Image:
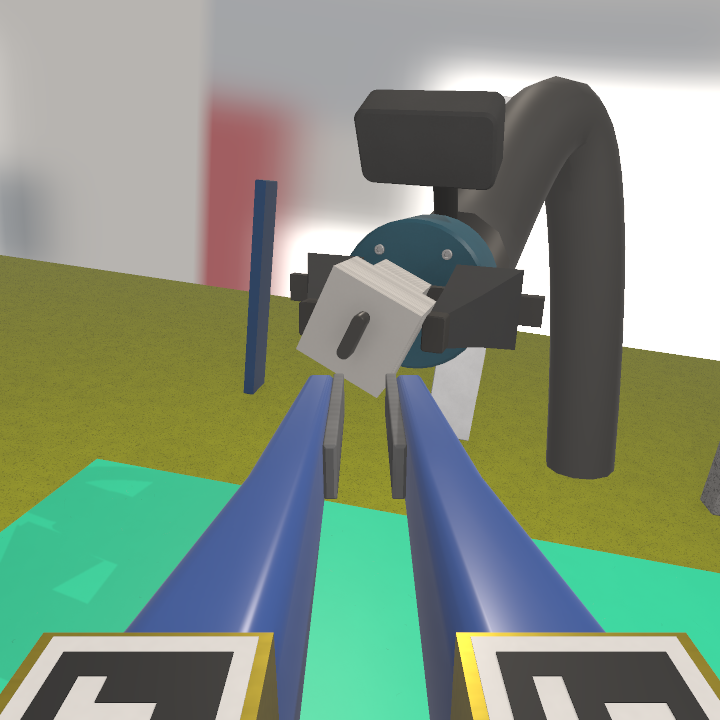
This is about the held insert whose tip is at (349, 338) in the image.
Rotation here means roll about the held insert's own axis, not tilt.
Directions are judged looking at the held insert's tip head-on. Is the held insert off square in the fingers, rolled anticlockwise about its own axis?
No
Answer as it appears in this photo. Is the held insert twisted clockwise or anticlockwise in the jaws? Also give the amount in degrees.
24.8° clockwise
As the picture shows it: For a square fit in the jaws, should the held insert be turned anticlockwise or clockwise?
Anticlockwise
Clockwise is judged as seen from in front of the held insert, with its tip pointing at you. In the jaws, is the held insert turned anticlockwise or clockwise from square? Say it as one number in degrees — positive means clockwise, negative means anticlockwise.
24.8
